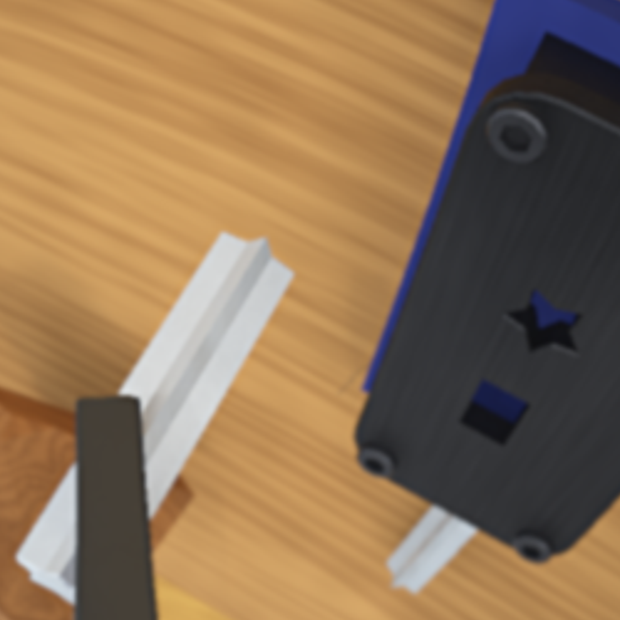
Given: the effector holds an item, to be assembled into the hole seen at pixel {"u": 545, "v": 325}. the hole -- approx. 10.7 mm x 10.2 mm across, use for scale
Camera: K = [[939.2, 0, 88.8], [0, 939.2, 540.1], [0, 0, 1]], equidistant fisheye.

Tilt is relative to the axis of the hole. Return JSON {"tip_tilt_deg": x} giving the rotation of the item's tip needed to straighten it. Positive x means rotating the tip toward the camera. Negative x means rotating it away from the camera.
{"tip_tilt_deg": -7}

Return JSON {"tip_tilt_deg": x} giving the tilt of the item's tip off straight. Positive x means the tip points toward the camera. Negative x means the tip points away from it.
{"tip_tilt_deg": 7}

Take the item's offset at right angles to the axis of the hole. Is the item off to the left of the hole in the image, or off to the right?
It's off to the left.

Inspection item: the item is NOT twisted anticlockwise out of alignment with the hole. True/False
False

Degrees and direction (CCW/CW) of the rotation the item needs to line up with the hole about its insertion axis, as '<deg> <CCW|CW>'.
24 CW

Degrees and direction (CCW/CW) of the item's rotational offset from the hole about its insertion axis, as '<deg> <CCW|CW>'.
24 CCW

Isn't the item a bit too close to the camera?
No

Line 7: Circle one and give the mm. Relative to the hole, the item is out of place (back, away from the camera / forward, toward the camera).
Back, away from the camera, 2.7 mm
